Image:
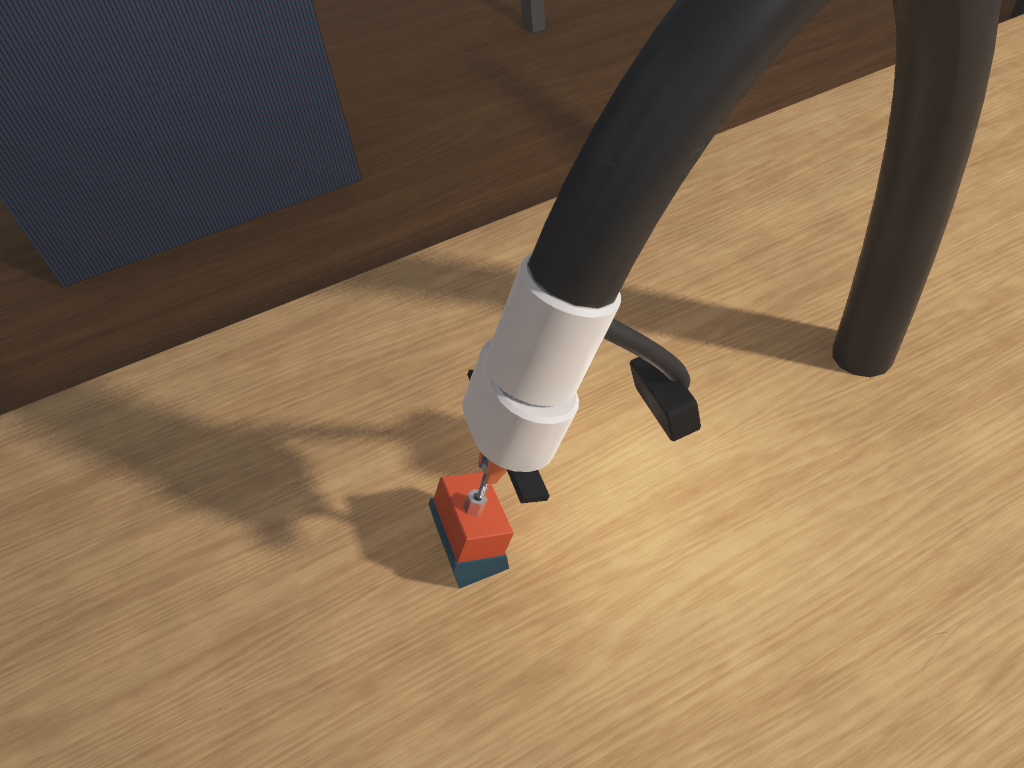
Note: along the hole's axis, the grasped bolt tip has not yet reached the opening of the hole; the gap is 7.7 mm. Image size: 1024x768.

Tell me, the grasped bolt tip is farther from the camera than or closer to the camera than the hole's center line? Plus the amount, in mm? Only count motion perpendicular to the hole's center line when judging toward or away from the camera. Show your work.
Tip at (480, 496), hole at (477, 496)
Gap along the axis ≈ 7.7 mm
Pushed straight in, it lands at (478, 502)
Its miss has a component of 5.5 px closer to the camera
Scale that way ≈ 1.02 px/mm
Offset = 5.5 / 1.02 = 5.4 mm
Answer: closer, 5.4 mm
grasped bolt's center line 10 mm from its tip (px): (483, 486)
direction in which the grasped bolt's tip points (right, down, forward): [-0.24, 0.78, 0.58]
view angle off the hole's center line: 43°
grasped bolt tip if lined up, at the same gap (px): (480, 490)
